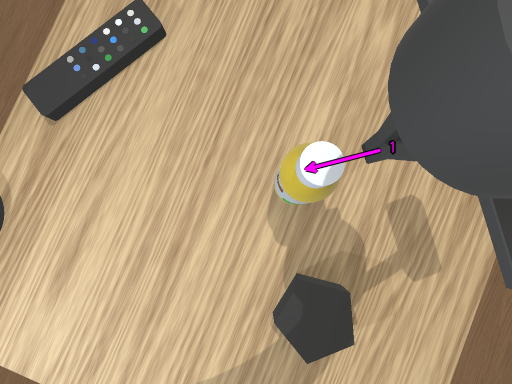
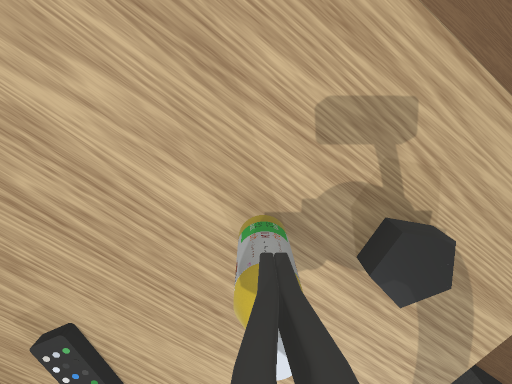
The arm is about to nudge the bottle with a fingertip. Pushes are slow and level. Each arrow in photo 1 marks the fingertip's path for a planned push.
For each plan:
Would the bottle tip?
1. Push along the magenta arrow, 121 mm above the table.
Yes.
